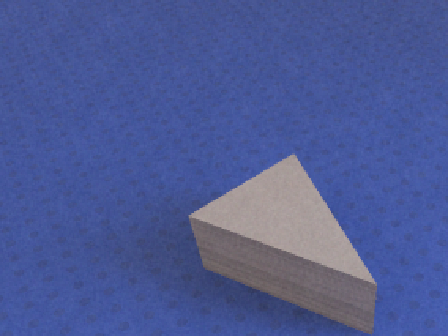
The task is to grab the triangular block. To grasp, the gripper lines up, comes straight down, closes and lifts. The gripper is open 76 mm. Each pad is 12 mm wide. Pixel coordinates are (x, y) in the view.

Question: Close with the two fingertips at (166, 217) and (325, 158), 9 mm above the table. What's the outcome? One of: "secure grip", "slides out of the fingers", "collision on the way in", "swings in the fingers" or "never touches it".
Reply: never touches it
